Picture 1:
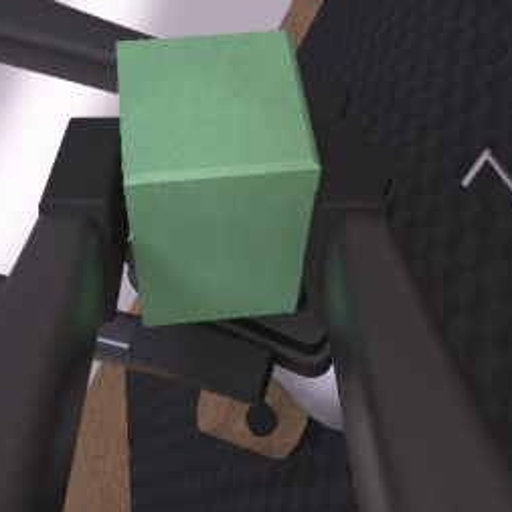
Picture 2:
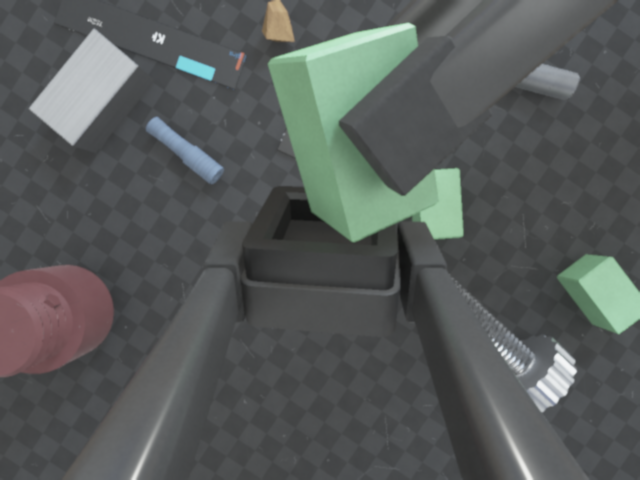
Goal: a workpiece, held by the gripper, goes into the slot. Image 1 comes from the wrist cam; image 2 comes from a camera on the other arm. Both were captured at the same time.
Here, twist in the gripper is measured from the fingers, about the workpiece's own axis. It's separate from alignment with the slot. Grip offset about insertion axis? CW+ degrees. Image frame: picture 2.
-7°
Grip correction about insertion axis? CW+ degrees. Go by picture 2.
+7°
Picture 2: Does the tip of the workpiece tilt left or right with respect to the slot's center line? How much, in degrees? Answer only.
Right, 14°
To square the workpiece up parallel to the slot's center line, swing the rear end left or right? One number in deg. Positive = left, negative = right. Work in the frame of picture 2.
-14
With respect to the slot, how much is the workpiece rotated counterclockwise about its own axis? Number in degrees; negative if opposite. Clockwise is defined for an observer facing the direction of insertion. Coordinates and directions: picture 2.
32
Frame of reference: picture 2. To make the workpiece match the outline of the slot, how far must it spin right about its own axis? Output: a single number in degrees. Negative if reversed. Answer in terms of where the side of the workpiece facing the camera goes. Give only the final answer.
-32
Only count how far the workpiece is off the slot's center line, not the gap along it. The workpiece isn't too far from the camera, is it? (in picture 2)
No, it isn't.
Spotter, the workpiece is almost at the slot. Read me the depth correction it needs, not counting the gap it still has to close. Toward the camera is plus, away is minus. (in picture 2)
-4 mm
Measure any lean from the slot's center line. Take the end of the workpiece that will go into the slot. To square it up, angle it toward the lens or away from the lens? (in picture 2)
Away from the lens
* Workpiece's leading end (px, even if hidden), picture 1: (211, 256)
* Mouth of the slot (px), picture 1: (260, 208)
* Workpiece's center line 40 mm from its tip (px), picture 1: (212, 99)
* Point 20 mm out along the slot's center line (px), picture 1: (251, 162)
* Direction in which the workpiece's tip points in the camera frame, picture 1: [-0.02, 0.59, 0.80]
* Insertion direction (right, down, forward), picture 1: [0.10, 0.40, 0.91]
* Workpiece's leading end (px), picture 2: (371, 209)
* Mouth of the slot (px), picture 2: (326, 215)
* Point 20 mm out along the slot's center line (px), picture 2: (325, 144)
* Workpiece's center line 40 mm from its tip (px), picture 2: (335, 45)
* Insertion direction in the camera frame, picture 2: [0.01, 0.86, 0.51]
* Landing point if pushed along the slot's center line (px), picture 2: (371, 223)
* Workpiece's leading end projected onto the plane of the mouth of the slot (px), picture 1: (214, 263)
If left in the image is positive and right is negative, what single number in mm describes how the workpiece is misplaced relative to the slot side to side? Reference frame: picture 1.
+10 mm
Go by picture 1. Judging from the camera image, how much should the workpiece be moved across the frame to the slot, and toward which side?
10 mm toward the right
